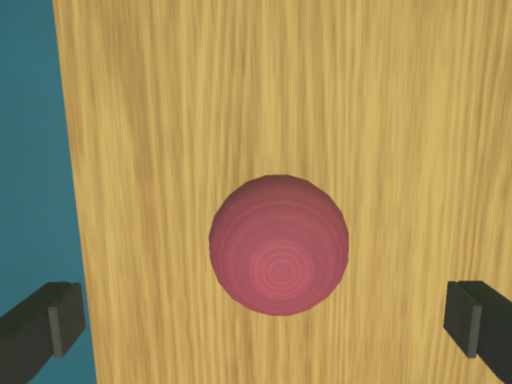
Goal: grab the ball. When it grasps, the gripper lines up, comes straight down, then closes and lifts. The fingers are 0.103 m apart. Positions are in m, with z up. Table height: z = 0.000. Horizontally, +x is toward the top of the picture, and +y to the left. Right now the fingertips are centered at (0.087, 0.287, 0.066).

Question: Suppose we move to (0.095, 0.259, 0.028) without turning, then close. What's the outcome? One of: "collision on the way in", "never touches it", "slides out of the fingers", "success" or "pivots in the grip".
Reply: success

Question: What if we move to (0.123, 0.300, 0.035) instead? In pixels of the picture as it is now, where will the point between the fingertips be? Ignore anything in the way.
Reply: (224, 165)

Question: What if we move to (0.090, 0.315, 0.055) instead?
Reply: (171, 279)
